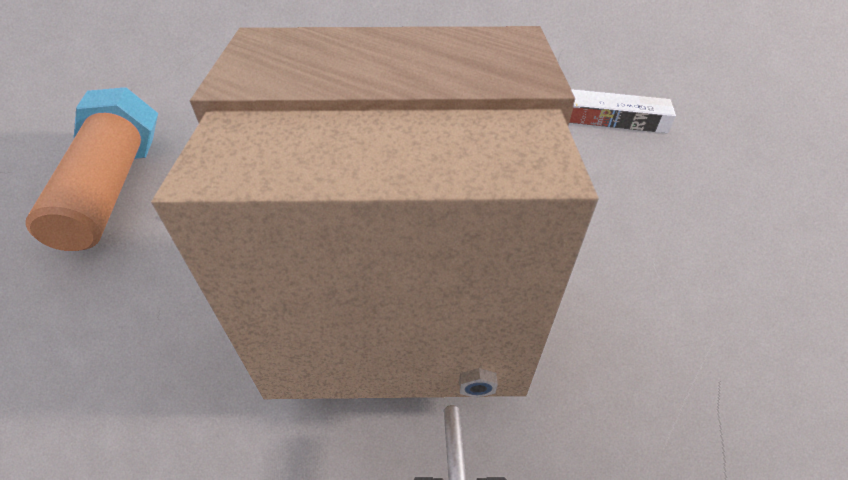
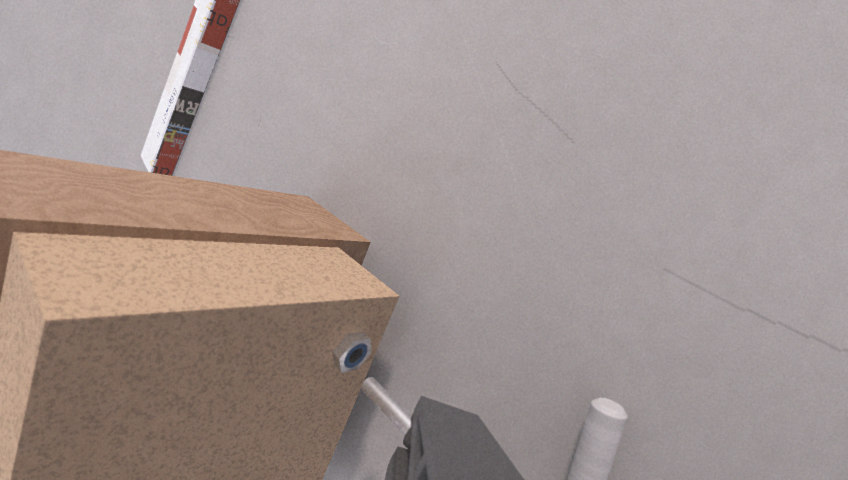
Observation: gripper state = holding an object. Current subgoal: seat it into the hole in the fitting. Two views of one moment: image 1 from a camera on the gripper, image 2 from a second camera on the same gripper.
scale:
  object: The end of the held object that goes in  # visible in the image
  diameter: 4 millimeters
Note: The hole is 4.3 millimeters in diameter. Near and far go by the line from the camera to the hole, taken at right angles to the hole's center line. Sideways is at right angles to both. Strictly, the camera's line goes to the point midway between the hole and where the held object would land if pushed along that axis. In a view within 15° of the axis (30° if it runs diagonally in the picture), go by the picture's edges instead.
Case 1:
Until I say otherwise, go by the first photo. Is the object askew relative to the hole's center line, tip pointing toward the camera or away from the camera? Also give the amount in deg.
away, 1°

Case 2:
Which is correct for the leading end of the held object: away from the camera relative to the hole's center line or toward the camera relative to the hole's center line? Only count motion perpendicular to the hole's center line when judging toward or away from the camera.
away

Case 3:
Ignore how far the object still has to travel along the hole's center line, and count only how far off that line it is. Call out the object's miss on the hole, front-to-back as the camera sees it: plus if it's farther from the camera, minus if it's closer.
+4 mm

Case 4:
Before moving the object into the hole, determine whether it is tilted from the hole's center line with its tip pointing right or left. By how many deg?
left, 1°
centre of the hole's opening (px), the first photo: (478, 388)
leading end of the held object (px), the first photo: (451, 407)
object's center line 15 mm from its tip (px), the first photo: (456, 471)
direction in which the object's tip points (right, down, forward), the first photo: [-0.03, -0.70, 0.71]
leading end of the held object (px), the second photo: (366, 382)
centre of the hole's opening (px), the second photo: (356, 355)
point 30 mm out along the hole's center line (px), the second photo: (445, 444)
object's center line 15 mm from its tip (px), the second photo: (406, 423)
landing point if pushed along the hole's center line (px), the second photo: (359, 375)
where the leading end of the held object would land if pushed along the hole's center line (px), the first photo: (450, 396)

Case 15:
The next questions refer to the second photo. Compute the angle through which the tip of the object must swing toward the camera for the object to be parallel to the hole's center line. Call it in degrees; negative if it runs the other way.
2
